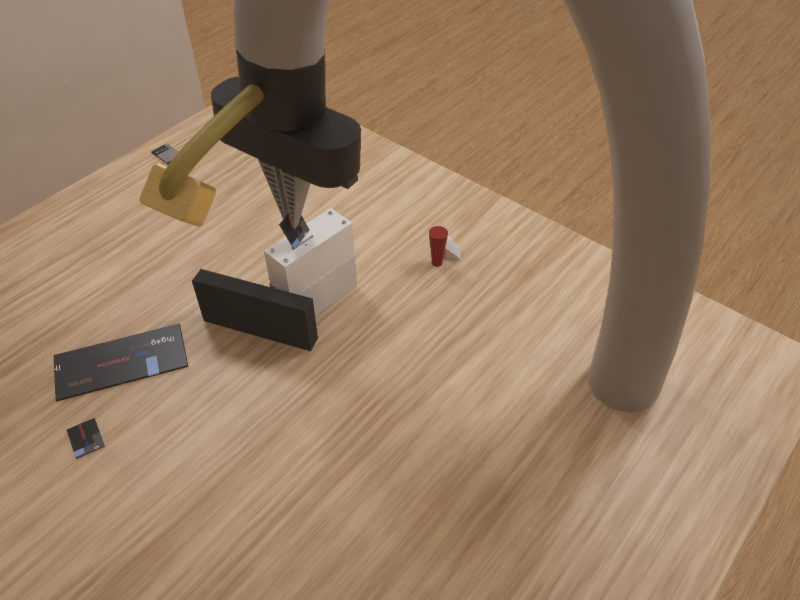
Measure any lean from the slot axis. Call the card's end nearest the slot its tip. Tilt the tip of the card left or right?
Left
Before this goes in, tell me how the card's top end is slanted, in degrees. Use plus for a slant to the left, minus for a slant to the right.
+17°
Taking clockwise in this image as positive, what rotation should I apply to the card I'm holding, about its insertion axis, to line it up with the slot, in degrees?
+12°
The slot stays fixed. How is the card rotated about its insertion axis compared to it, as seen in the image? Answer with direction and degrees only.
counterclockwise 12 degrees
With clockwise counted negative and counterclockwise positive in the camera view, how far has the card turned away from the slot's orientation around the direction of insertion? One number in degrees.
+12°
